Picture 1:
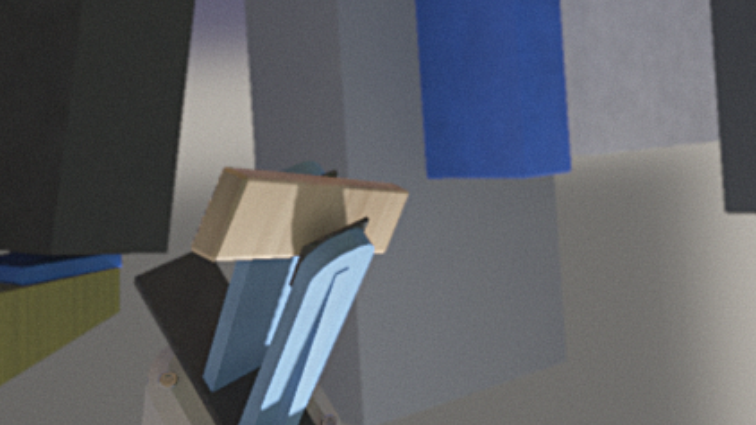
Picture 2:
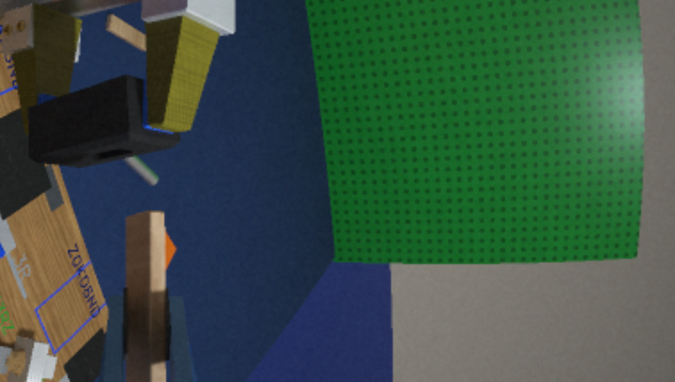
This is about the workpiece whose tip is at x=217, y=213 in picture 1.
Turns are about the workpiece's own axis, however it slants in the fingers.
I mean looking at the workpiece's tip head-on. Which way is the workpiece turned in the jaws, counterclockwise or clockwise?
Counterclockwise
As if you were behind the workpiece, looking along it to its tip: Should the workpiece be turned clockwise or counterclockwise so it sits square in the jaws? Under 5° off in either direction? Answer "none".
Counterclockwise
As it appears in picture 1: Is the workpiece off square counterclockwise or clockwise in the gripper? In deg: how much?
29° counterclockwise
